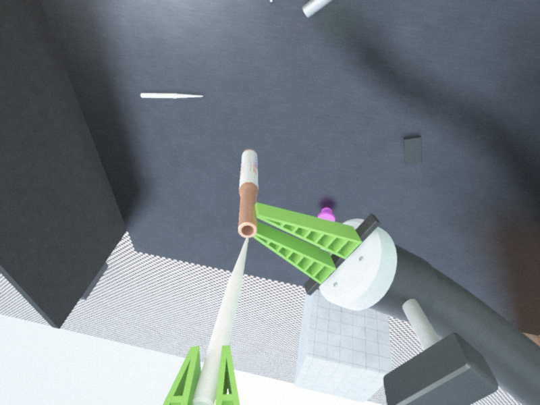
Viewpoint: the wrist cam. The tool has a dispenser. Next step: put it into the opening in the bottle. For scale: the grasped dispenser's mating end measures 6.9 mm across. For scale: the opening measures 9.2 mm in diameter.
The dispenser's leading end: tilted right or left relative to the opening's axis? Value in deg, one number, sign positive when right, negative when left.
7
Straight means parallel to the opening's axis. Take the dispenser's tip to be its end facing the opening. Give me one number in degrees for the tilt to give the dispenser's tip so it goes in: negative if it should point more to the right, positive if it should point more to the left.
+7°
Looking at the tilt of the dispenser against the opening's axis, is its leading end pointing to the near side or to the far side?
Far side
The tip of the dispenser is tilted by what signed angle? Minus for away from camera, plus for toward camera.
-7°
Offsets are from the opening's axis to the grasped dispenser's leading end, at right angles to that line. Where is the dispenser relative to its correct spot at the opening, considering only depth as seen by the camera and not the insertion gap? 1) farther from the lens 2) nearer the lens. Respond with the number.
1
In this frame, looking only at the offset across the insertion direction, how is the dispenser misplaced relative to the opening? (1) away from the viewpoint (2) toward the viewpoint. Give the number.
1
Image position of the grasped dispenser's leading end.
(247, 237)
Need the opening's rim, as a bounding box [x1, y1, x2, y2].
[241, 225, 253, 235]
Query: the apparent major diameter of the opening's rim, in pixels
13 px
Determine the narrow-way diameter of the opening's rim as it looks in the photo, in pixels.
10 px
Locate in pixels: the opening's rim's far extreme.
(247, 235)
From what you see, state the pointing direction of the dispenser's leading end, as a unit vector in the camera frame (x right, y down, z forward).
[0.06, -0.36, 0.93]
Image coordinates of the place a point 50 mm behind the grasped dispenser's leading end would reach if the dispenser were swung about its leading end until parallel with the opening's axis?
(246, 289)
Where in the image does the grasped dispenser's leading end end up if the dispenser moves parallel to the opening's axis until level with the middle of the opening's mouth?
(247, 233)
